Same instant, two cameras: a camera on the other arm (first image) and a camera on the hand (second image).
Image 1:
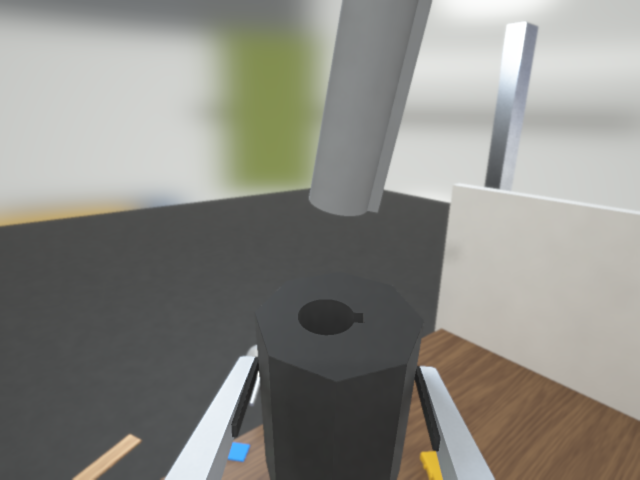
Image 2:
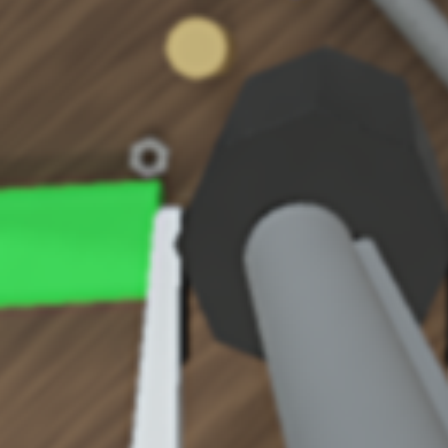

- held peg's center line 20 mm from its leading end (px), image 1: [353, 127]

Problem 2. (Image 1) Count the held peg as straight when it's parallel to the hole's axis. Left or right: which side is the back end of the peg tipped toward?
Right

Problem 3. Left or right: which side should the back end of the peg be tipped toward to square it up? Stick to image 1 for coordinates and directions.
Left
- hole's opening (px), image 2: [294, 248]
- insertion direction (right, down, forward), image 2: [0.01, -0.18, 0.98]
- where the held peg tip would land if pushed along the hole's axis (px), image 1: [334, 298]
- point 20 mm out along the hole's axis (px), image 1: [327, 254]
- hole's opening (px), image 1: [326, 316]

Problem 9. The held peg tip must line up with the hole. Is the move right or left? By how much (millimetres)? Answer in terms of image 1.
2.3 mm left

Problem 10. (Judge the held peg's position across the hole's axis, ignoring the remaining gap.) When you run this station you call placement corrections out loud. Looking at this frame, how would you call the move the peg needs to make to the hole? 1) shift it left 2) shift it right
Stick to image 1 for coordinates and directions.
1
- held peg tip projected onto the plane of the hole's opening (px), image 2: [307, 200]
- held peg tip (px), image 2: [299, 256]
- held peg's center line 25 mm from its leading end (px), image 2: [321, 317]
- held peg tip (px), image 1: [338, 202]

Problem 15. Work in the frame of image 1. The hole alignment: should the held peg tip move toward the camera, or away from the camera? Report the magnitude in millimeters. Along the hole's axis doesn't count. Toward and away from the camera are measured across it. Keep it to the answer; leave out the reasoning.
8.4 mm toward

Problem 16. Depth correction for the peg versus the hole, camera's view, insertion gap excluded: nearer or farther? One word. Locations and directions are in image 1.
nearer

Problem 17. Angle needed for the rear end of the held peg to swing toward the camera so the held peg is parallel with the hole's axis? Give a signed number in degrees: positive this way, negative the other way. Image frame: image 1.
0

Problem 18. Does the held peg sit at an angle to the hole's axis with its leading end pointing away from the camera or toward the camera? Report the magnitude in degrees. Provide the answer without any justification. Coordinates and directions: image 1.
0°
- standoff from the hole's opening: 31.0 mm
